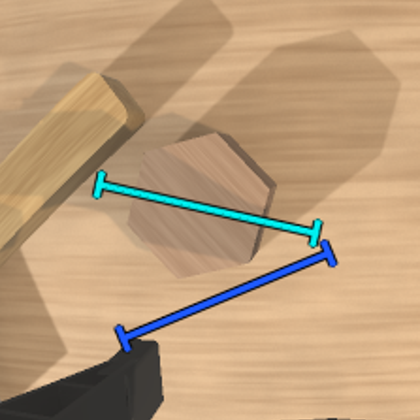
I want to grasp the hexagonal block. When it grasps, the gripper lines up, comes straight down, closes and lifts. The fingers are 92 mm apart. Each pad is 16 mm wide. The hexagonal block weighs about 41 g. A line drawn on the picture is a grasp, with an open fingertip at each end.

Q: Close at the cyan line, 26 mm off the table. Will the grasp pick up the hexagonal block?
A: Yes
